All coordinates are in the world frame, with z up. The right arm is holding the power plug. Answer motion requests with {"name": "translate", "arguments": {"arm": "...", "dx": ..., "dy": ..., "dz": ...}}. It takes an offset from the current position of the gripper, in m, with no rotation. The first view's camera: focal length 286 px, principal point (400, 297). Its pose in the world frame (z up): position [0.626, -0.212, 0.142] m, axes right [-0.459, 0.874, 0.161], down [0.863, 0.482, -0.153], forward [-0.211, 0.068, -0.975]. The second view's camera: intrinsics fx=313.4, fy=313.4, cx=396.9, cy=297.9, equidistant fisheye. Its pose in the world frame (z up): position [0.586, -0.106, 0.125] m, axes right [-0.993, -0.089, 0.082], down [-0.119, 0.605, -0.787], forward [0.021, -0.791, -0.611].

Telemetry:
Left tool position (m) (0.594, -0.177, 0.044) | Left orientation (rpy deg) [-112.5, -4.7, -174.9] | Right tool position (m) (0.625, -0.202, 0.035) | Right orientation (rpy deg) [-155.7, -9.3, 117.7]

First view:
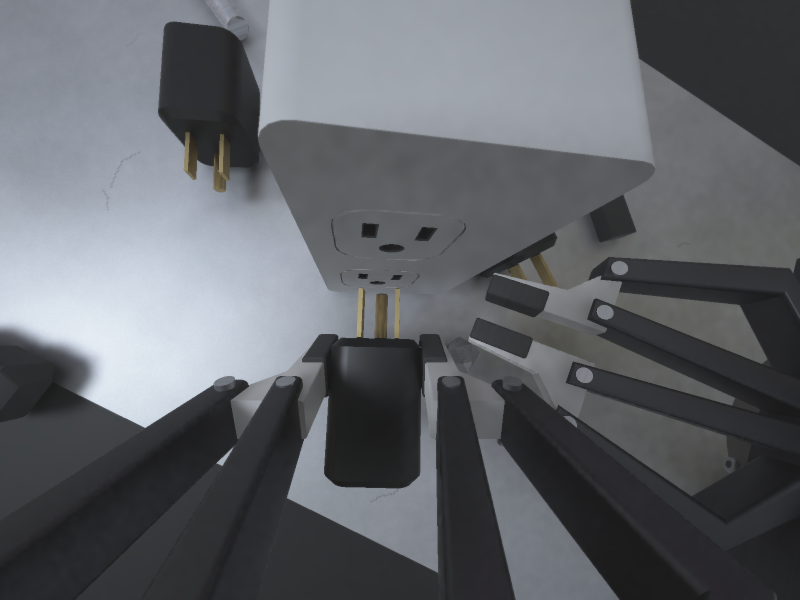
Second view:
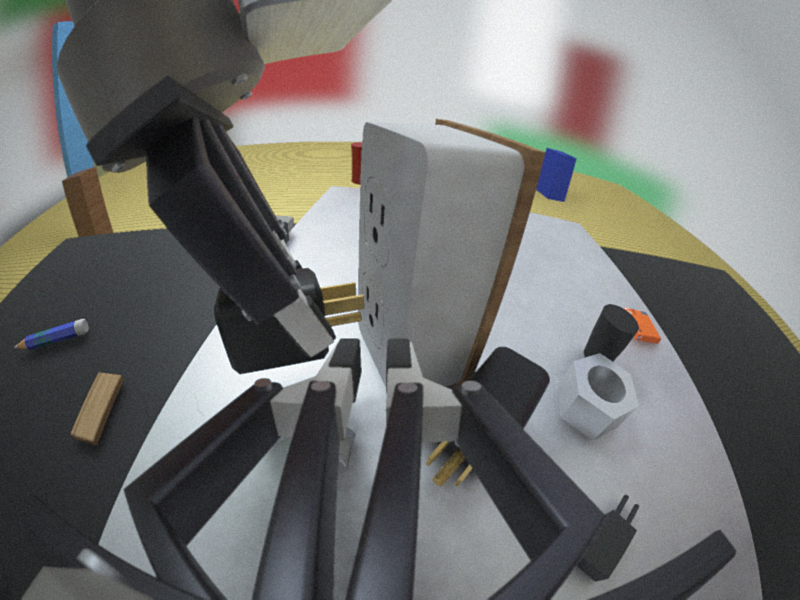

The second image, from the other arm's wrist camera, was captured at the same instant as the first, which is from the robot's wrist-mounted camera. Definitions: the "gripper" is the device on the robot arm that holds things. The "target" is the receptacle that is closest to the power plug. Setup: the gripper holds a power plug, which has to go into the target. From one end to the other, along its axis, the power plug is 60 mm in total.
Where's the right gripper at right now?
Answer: (0.625, -0.202, 0.035)
